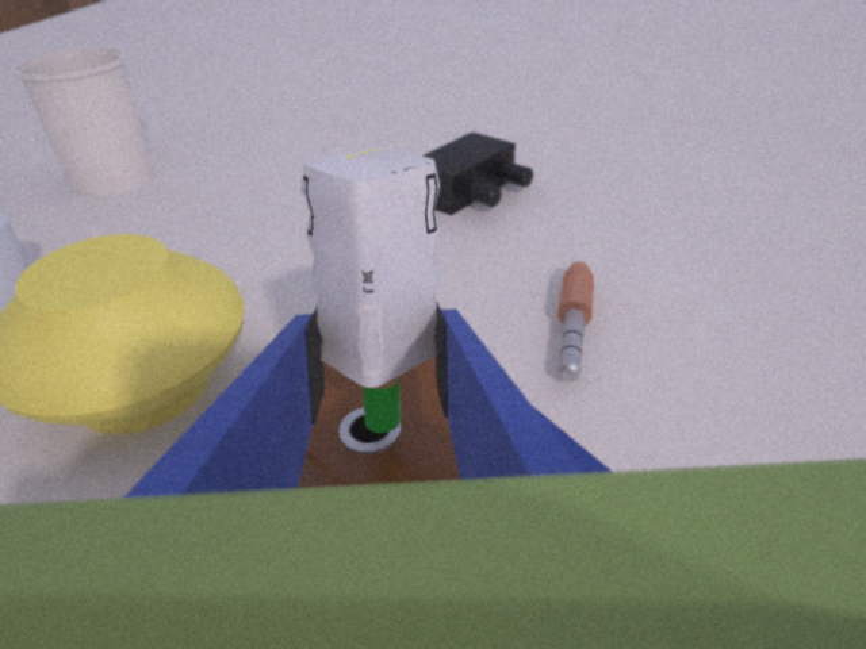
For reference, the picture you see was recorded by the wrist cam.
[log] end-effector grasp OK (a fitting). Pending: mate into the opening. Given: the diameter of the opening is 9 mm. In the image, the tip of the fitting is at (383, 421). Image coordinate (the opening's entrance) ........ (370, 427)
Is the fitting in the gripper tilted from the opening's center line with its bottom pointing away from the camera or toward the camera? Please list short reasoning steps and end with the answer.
Bottom at (383, 421)
50 mm back along its center line: (372, 204)
If it were straight, that would be at (357, 219)
The difference has a component of 15.4 px away from the camera
At about 2.56 px/mm, that's 15.4 / 2.56 = 6.0 mm
Its top leans asin(6.0 / 50) = 7° that way, so its bottom points toward the camera
=> Toward

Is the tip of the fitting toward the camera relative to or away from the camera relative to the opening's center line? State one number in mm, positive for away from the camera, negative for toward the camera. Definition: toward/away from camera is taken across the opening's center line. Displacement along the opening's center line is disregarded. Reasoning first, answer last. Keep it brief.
Bottom at (383, 421), opening at (370, 427)
Gap along the axis ≈ 5.6 mm
Pushed straight in, it lands at (385, 439)
Its miss has a component of 13.6 px toward the camera
Scale that way ≈ 3.19 px/mm
Offset = 13.6 / 3.19 = 4.3 mm
=> -4.3

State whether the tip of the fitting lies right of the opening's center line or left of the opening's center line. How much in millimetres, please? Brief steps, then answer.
Bottom at (383, 421), opening at (370, 427)
Gap along the axis ≈ 5.6 mm
Pushed straight in, it lands at (385, 439)
Its miss has a component of 13.5 px right
Scale that way ≈ 4.4 px/mm
Offset = 13.5 / 4.4 = 3.1 mm
=> Right, 3.1 mm

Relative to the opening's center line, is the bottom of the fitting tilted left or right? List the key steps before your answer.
Bottom at (383, 421)
50 mm back along its center line: (372, 204)
If it were straight, that would be at (357, 219)
The difference has a component of 17.1 px right
At about 5.61 px/mm, that's 17.1 / 5.61 = 3.0 mm
Its top leans asin(3.0 / 50) = 3° that way, so its bottom points left
=> Left
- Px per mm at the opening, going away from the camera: 3.1
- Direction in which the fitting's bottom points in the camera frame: [0.00, 0.87, 0.50]
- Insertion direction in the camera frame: [0.04, 0.80, 0.60]
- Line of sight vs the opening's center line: 44°
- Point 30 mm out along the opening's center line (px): (355, 324)
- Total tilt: 8°
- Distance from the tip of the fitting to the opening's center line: 5.2 mm
